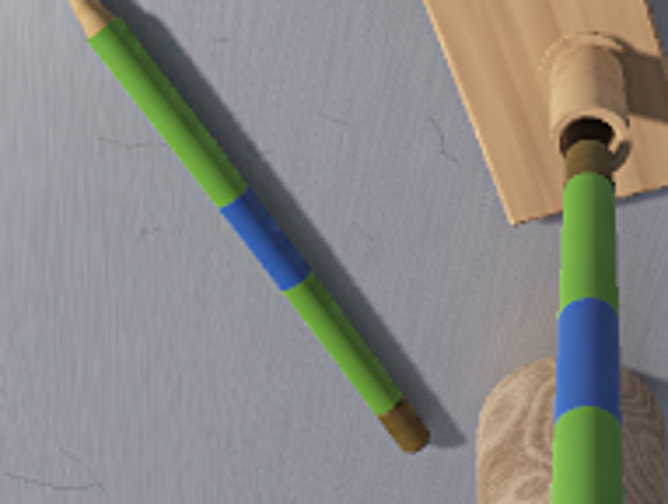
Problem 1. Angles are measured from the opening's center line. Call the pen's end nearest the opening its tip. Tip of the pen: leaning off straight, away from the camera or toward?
Toward

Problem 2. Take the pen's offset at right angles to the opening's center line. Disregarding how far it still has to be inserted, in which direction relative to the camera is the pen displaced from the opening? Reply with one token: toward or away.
away

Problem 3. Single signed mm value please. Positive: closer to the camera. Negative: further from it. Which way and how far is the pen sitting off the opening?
-1.7

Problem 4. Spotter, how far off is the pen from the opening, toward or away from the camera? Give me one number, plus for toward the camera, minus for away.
-1.7 mm
